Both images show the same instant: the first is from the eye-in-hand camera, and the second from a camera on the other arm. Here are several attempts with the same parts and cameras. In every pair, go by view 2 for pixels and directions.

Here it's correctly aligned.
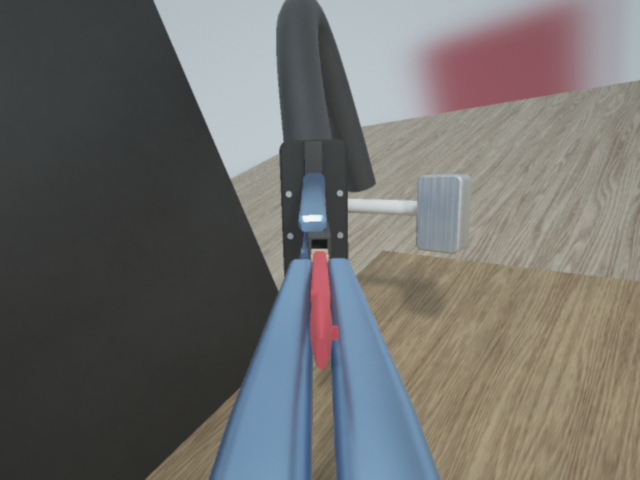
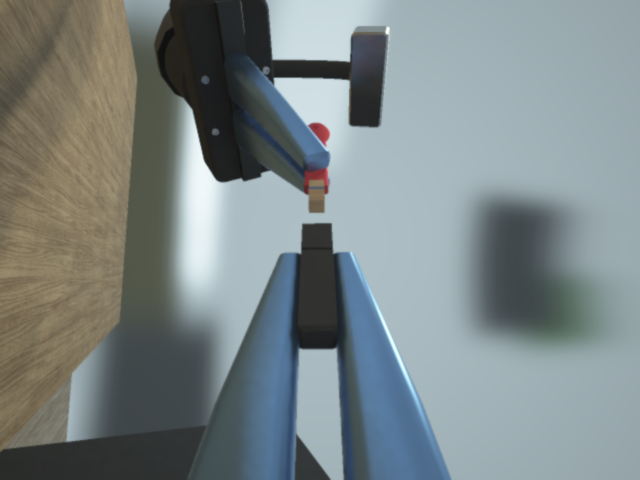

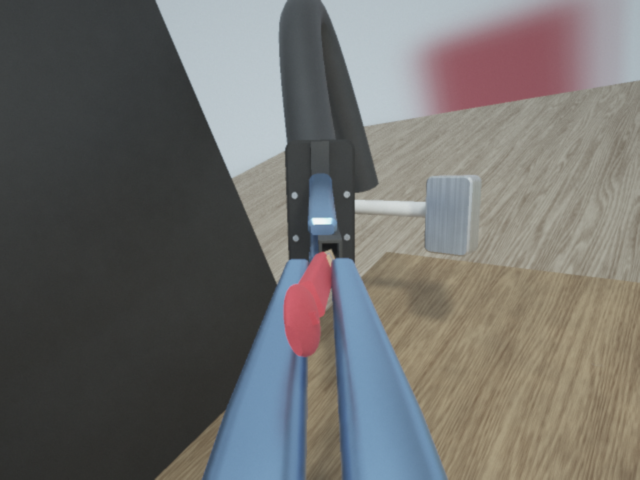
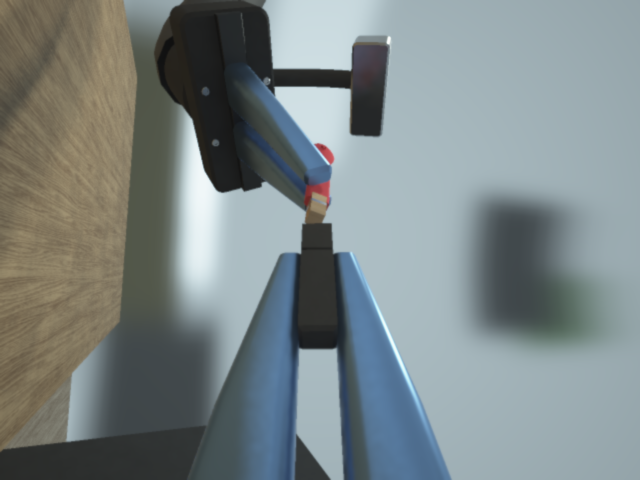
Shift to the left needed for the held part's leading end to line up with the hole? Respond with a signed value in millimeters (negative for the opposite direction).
-0.7

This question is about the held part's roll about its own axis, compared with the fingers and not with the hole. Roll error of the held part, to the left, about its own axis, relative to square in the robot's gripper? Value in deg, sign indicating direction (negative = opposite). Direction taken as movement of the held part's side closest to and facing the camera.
-22

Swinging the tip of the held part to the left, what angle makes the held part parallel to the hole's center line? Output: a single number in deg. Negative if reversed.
-3

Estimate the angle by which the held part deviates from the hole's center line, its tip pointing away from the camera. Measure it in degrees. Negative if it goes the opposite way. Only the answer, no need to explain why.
-6

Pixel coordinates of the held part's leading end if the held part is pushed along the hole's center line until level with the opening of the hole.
(315,237)

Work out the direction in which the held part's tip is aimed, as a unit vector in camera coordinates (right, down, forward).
[-0.04, 0.56, -0.82]

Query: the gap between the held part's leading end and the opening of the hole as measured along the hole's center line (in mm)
11.9 mm

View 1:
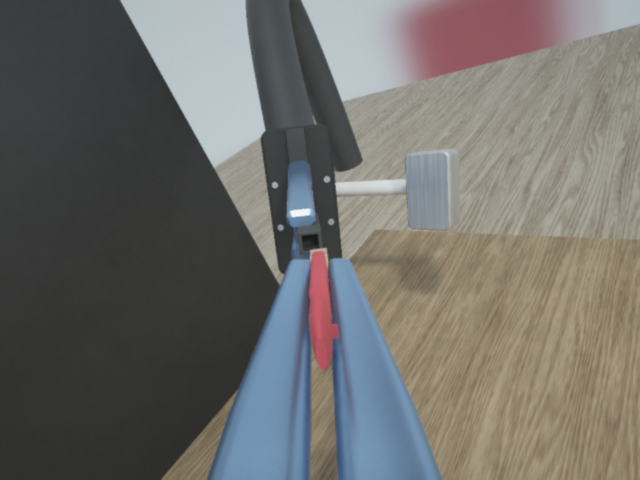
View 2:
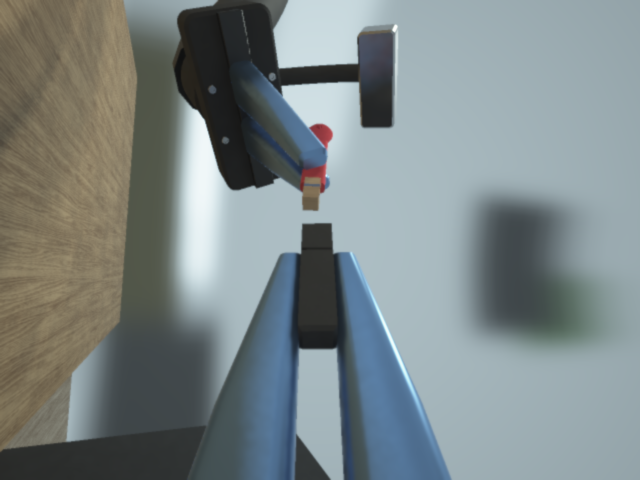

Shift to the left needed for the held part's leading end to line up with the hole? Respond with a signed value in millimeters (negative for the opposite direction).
-2.6

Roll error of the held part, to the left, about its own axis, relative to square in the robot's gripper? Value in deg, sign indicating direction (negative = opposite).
-7

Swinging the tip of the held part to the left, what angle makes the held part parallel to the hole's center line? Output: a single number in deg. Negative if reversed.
-3

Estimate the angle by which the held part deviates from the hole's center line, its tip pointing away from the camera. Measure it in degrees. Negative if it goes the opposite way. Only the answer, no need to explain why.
-2

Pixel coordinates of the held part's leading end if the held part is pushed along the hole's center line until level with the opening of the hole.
(310,227)

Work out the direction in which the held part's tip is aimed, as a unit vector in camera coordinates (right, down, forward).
[-0.05, 0.62, -0.78]

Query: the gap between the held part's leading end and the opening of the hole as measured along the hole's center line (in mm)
15.3 mm
